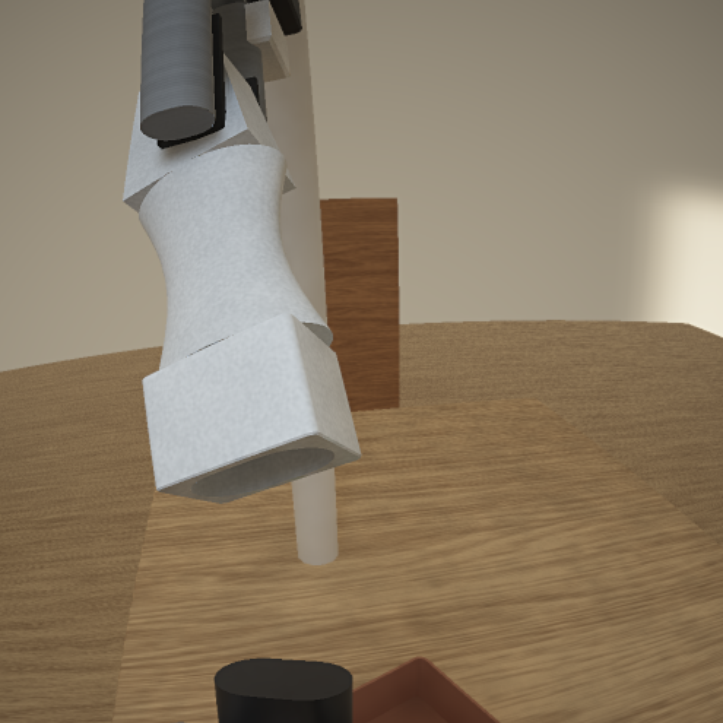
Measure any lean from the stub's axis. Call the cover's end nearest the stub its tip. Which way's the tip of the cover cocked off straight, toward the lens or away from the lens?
Toward
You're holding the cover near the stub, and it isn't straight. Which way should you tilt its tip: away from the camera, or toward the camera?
away
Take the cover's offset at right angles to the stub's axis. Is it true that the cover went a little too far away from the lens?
Yes
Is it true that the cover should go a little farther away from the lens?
No
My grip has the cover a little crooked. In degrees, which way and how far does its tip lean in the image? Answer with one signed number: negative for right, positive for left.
-9°
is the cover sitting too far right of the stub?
no
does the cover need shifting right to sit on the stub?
yes
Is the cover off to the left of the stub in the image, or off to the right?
It's off to the left.
